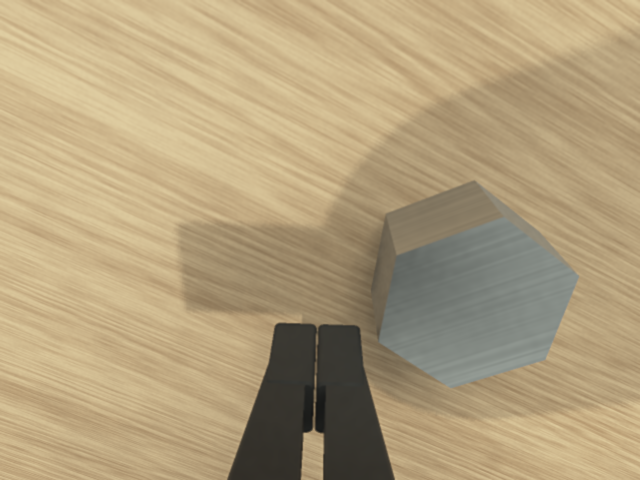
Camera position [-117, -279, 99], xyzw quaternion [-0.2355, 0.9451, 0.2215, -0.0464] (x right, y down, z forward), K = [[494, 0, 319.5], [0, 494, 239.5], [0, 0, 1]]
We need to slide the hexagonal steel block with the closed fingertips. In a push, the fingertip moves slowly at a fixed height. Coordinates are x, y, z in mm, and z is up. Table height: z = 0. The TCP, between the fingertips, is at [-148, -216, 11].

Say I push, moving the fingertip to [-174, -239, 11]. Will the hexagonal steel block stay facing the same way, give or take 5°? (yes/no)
no

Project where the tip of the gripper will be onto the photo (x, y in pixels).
[474, 319]

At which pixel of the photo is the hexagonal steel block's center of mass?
[462, 284]

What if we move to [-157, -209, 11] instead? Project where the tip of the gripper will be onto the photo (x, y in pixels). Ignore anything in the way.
[339, 383]

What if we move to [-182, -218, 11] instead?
[449, 394]

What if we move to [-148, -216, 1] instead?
[317, 322]

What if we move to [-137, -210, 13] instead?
[263, 355]

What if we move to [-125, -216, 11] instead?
[224, 307]
